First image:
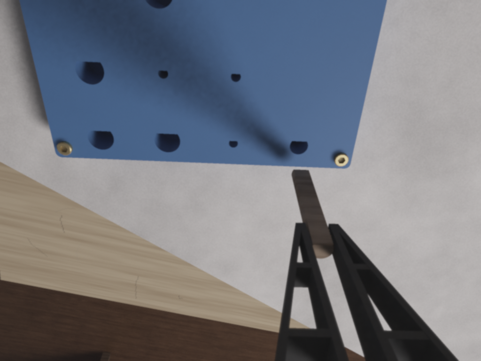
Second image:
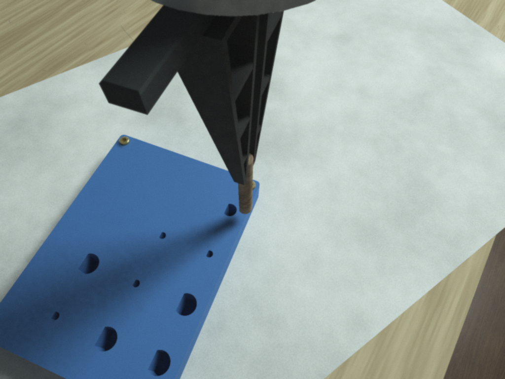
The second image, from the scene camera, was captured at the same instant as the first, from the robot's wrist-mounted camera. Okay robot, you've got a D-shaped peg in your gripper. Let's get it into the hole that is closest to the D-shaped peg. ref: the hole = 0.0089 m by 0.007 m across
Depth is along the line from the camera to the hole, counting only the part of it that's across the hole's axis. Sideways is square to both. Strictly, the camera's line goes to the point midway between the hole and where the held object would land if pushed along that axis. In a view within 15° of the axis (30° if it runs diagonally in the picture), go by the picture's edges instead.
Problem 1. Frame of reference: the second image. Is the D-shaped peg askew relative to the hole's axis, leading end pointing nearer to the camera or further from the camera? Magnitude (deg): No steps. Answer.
0 degrees
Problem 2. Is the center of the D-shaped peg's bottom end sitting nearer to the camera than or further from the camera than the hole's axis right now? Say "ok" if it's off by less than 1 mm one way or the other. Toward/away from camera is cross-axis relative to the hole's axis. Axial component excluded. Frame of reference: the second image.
nearer
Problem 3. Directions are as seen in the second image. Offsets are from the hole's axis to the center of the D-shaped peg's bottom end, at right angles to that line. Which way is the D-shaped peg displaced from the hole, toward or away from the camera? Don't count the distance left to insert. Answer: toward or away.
toward
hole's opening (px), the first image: [298, 146]
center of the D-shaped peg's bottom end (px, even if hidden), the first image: [300, 173]
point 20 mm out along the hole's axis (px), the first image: [305, 165]
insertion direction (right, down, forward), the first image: [0.00, -0.50, 0.87]
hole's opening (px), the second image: [229, 209]
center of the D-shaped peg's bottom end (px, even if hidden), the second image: [245, 208]
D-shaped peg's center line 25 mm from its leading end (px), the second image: [244, 188]
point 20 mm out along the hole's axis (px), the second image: [229, 195]
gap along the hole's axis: 0.9 cm
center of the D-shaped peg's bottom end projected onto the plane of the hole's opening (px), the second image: [244, 214]
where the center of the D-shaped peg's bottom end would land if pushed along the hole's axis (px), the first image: [297, 164]
